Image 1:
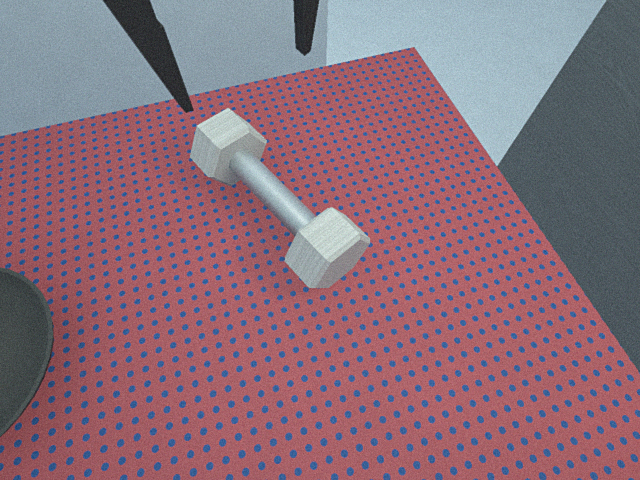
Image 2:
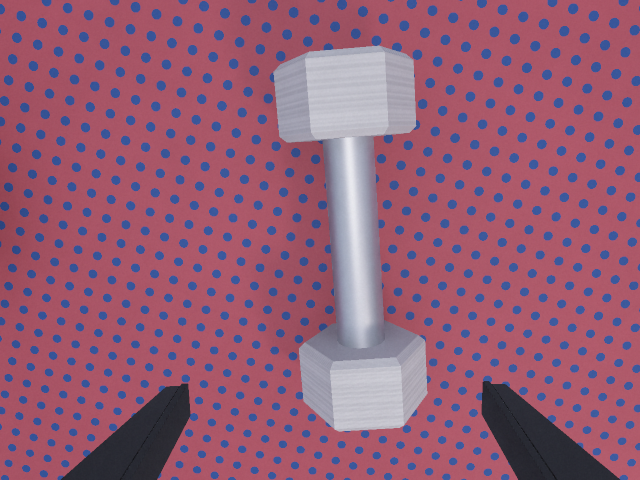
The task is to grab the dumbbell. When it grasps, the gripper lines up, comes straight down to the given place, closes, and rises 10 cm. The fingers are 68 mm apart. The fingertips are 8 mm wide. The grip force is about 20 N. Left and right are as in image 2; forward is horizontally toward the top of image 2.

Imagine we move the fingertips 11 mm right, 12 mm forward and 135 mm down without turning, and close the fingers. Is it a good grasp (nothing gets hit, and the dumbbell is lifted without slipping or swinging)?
Yes
